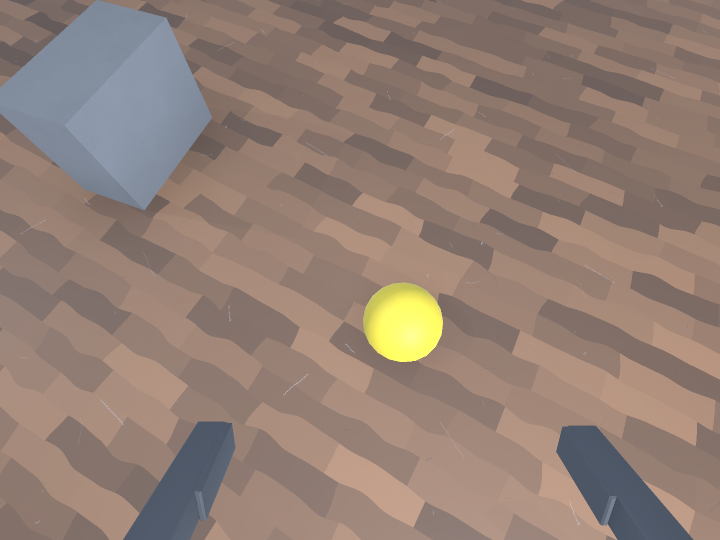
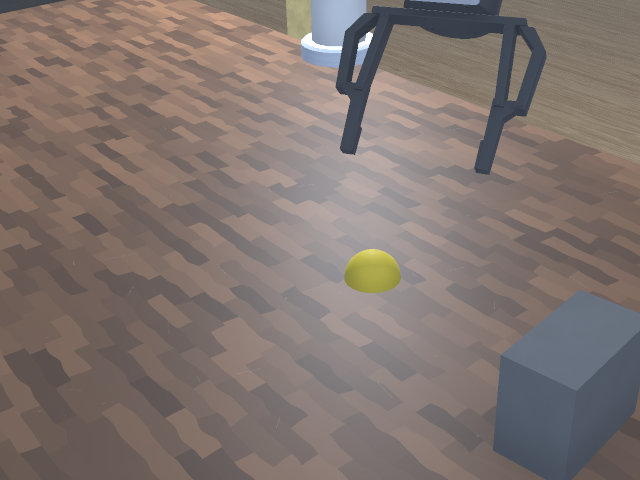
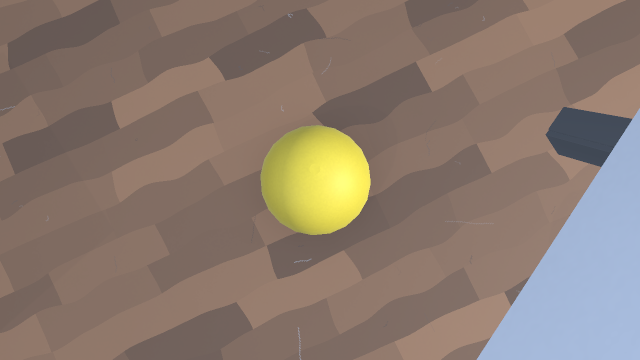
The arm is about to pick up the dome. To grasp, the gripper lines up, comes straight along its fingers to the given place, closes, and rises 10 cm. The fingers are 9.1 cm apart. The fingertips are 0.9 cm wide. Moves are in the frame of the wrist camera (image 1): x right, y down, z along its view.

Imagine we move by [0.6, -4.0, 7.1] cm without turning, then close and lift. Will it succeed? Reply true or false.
false
